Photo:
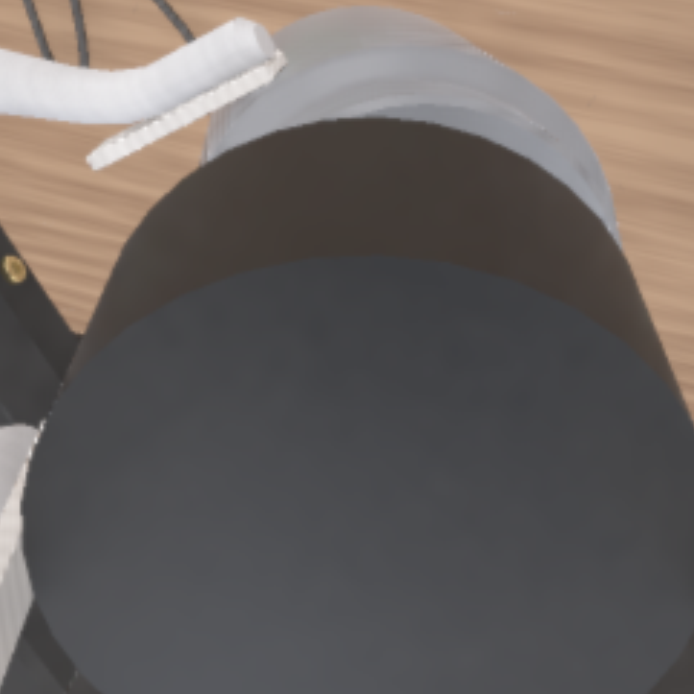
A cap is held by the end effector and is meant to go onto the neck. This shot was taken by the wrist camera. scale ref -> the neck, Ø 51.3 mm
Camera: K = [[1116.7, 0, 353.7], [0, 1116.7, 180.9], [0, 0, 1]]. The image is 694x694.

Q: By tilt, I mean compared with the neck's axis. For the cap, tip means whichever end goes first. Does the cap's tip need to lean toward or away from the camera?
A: It needs to lean away from the camera.
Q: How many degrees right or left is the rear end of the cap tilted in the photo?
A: 9° left.
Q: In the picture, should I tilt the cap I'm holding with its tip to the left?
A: Yes
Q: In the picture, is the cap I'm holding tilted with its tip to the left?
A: No
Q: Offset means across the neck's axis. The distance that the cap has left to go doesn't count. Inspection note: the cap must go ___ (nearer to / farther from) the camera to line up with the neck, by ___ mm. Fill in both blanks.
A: Farther from, 3 mm
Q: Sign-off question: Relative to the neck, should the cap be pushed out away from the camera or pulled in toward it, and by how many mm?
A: Out away from the camera, 3 mm
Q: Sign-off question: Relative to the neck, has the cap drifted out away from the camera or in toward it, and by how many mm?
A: In toward the camera, 3 mm
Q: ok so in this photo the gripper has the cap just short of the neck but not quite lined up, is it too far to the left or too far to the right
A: too far to the left
